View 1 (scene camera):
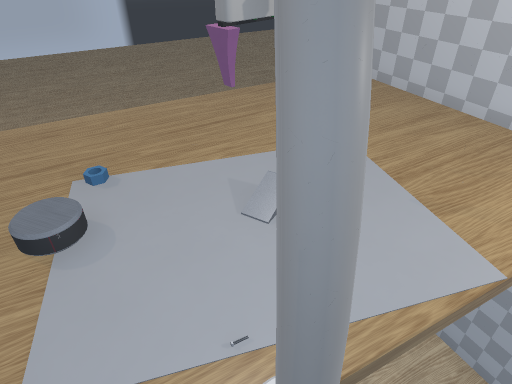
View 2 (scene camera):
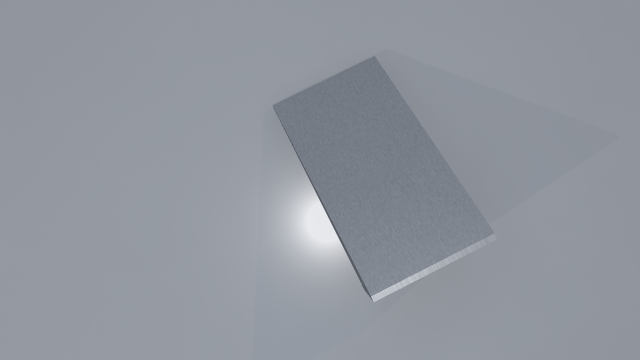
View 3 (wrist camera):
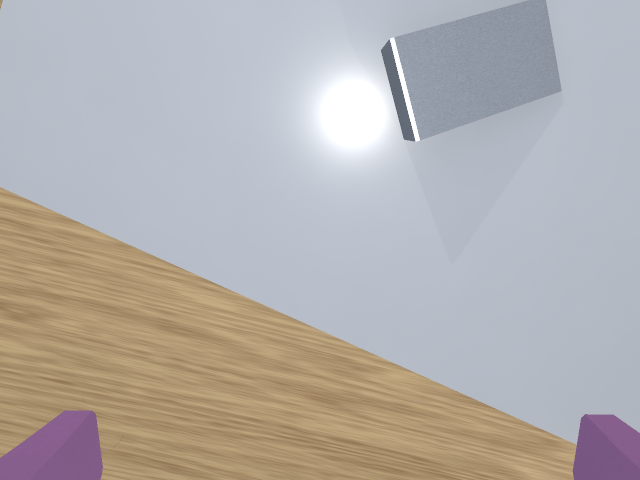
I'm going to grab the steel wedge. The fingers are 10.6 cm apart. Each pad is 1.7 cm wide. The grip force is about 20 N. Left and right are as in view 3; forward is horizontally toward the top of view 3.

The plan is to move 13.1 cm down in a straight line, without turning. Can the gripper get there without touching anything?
Yes.
